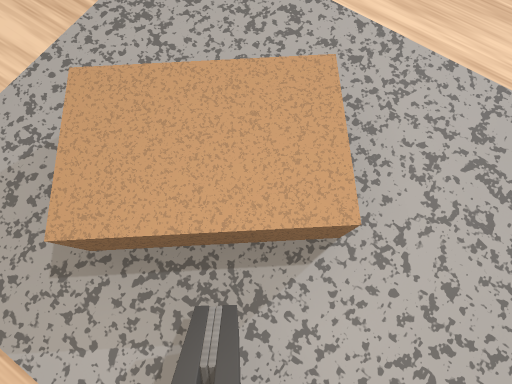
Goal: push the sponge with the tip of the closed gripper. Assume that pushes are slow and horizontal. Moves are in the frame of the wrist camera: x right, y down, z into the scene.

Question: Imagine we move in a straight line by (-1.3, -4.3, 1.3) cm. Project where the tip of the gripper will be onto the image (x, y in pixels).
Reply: (189, 204)

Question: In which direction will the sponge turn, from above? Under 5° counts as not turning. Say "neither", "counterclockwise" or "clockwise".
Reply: clockwise

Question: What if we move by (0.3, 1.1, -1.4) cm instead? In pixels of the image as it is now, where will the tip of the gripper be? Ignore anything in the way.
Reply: (222, 371)
